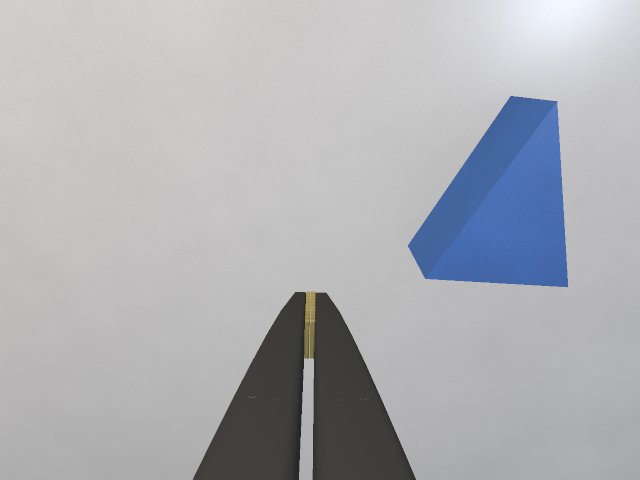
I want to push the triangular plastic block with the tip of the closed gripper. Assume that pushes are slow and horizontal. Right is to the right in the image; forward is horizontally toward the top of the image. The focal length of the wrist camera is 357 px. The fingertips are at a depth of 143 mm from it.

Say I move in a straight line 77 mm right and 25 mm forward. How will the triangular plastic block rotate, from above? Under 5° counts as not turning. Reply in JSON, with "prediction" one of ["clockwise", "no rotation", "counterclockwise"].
{"prediction": "counterclockwise"}

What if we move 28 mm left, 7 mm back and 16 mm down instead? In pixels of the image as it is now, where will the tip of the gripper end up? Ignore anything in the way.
(249, 301)
